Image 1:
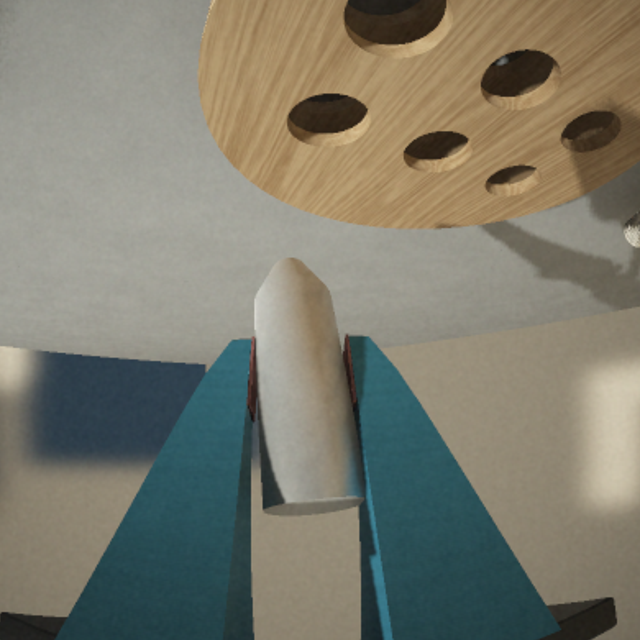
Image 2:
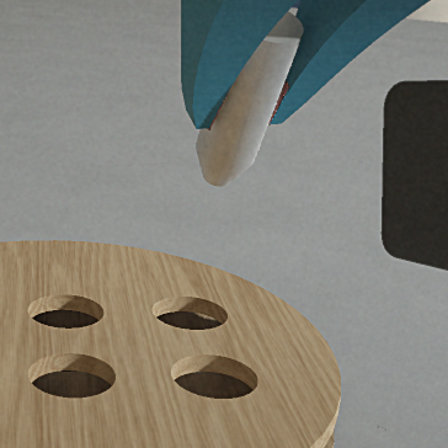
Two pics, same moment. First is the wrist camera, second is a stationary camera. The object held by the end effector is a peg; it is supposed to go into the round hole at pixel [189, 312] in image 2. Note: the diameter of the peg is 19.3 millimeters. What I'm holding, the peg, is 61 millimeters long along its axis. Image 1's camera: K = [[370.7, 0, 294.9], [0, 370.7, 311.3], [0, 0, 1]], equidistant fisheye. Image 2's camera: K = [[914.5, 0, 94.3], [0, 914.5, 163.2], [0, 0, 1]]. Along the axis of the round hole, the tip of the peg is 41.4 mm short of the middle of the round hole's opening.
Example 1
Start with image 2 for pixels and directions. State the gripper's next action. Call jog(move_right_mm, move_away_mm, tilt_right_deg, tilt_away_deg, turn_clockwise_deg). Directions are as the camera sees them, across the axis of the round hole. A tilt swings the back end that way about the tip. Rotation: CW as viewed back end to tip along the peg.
jog(-4.5, -16.5, -10, 25, 0)
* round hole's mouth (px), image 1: [329, 122]
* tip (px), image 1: [289, 270]
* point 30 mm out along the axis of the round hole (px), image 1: [336, 211]
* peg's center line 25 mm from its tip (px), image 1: [297, 347]
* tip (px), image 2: [216, 176]
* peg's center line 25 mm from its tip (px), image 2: [236, 118]
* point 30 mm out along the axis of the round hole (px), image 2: [197, 225]
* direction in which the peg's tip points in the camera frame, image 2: [-0.16, 0.72, 0.68]
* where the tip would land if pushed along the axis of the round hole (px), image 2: [205, 293]
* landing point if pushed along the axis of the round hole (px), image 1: [286, 146]

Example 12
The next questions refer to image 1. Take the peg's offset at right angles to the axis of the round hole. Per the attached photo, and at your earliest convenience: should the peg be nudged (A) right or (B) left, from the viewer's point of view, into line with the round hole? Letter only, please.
A

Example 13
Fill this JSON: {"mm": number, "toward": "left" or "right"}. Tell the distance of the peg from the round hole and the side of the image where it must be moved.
{"mm": 13.1, "toward": "right"}
